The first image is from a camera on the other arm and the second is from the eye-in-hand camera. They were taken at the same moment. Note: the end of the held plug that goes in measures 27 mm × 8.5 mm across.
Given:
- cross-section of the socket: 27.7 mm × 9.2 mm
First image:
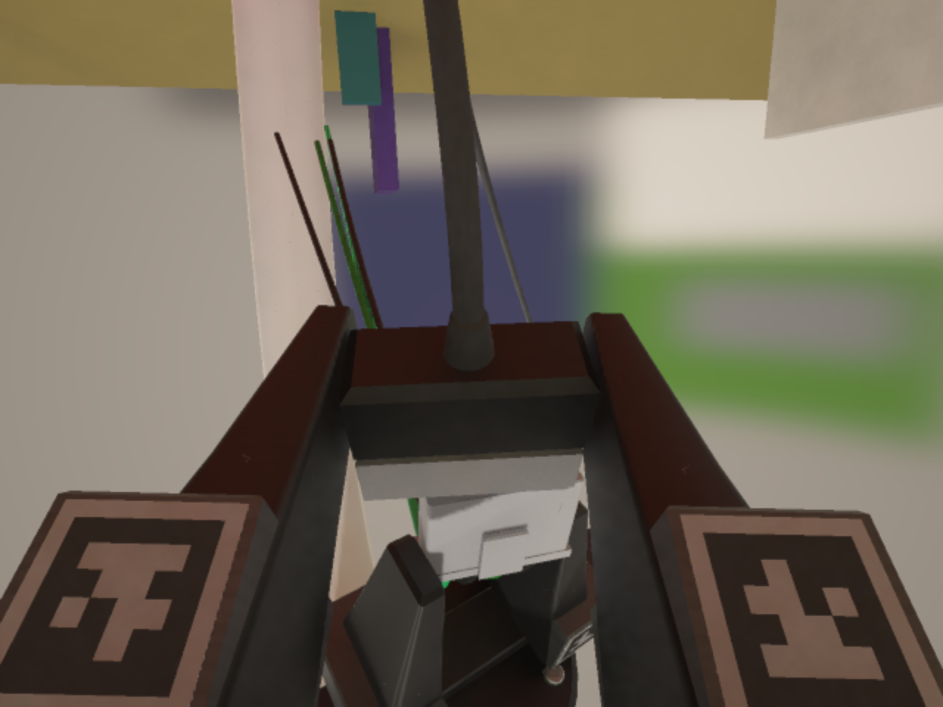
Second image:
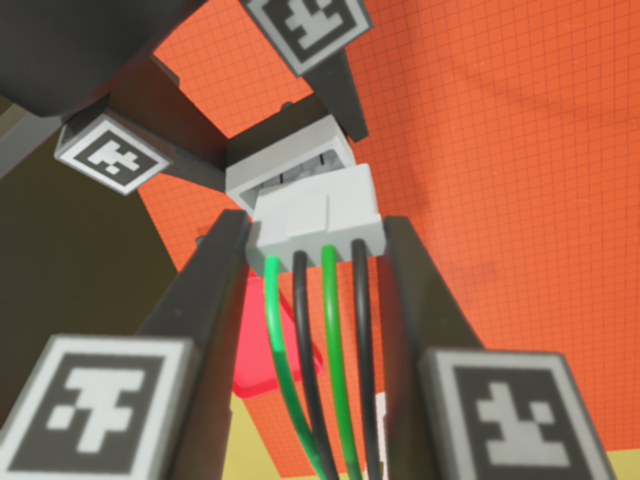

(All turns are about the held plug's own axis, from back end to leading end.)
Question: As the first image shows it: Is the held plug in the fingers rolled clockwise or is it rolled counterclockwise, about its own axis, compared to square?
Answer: Clockwise
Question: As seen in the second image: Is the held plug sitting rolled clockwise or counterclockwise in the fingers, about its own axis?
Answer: Counterclockwise
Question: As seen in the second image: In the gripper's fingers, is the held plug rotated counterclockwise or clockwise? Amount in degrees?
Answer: Counterclockwise, 19°
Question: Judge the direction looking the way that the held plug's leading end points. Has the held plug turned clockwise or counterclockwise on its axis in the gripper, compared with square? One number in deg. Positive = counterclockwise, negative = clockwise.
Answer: +19
